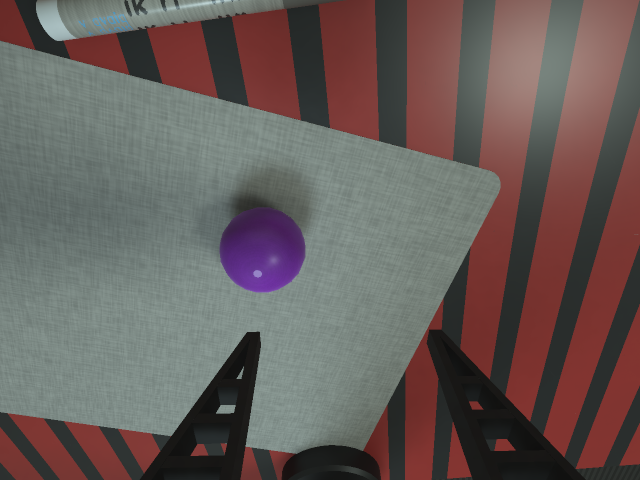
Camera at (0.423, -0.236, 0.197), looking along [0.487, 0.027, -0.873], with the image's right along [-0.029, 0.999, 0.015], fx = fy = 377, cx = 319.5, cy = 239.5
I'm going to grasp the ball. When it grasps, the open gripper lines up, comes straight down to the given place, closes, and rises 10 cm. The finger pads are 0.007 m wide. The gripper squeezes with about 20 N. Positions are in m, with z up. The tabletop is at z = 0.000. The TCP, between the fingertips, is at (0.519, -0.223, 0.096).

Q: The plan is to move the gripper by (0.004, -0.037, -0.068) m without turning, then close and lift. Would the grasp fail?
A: No.

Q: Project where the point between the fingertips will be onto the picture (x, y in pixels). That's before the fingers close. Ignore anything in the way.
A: (263, 249)

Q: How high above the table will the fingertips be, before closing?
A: 0.028 m

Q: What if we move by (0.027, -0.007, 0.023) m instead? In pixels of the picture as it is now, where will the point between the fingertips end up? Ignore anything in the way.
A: (322, 443)

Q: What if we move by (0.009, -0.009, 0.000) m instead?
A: (317, 355)

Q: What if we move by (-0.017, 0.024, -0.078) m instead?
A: (381, 206)

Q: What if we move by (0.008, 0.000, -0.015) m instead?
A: (340, 326)
